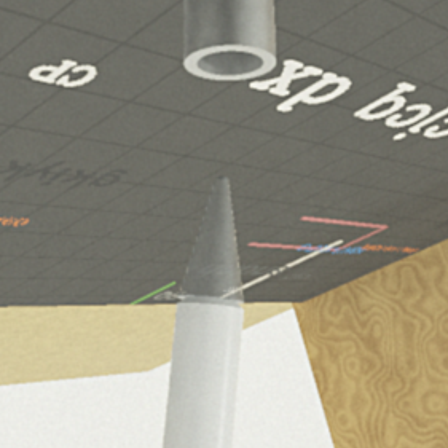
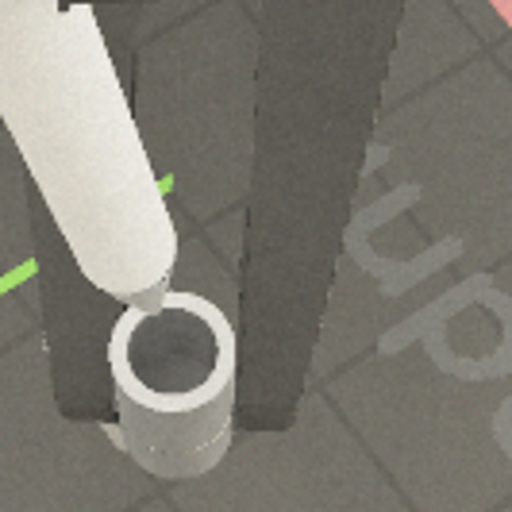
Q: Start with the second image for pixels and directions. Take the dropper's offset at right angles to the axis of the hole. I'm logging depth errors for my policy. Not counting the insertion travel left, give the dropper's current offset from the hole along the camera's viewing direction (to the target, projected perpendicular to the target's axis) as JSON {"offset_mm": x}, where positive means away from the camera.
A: {"offset_mm": -1}
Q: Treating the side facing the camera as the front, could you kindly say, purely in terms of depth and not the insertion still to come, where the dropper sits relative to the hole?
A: In front of it
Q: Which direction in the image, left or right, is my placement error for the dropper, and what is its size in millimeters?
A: Left, 2 mm
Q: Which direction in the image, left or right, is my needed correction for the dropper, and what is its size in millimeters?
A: Right, 2 mm
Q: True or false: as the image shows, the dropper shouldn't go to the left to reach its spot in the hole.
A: True
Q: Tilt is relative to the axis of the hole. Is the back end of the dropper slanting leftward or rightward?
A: It slants leftward.
